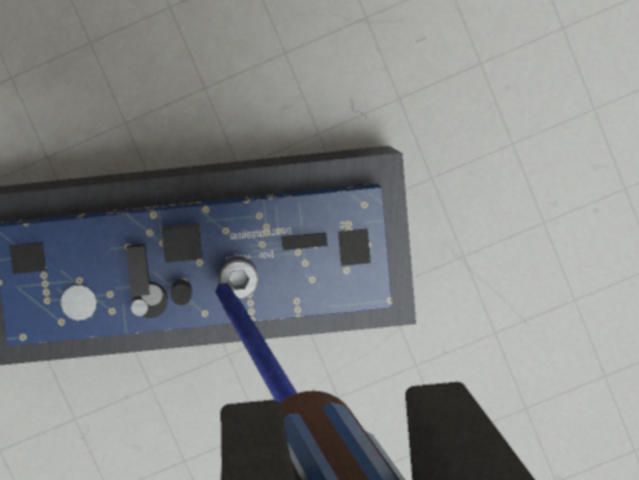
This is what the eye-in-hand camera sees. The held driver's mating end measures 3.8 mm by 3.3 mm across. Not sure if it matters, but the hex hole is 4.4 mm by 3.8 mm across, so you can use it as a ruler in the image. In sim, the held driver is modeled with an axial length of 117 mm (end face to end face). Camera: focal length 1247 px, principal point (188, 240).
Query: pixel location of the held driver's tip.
(223, 290)

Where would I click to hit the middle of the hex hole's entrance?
(238, 280)

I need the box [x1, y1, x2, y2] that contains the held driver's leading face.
[214, 282, 232, 298]

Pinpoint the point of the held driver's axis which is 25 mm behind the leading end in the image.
(244, 325)

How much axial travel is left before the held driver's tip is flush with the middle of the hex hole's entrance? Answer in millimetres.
Unclear from nearly end-on: about 0 to 24 mm. A side view would help.

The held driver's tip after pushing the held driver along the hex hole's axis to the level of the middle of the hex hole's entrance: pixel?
(223, 287)

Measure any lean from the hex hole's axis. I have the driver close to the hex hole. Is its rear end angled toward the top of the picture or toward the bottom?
Bottom

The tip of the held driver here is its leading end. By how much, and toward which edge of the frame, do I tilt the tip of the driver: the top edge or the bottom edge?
5° toward the bottom edge

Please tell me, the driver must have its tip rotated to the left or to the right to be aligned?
To the right.

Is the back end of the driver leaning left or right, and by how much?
Right, 9°

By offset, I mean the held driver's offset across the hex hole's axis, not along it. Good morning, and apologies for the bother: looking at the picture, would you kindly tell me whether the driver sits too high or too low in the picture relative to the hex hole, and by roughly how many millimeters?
Too low, by 2 mm

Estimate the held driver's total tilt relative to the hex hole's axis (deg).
10
